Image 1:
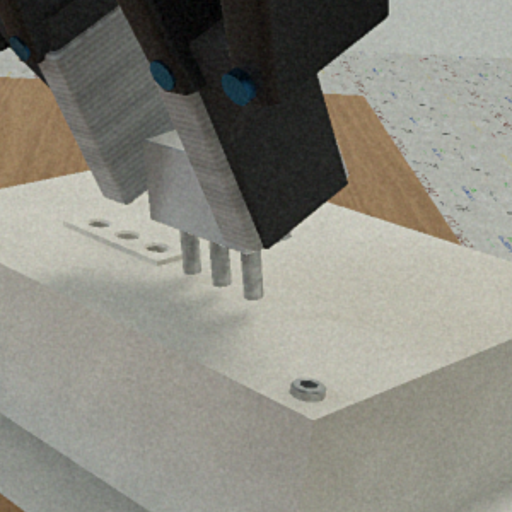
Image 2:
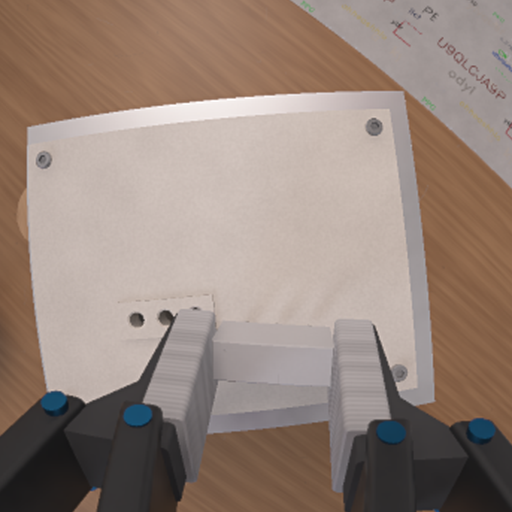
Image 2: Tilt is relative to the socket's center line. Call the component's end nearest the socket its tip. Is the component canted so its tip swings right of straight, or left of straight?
Right
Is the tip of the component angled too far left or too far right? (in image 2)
Too far right
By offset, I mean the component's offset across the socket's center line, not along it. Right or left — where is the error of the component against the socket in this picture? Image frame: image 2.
Right
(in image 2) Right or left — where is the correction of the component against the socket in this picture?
Left
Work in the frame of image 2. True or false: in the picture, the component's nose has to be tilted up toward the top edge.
False
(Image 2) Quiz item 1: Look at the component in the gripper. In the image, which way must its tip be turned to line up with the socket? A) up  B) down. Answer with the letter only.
B
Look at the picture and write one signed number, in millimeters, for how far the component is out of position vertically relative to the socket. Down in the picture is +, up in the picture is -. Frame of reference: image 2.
+2.5 mm
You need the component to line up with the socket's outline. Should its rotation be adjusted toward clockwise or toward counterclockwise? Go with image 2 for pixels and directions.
It should be adjusted toward counterclockwise.
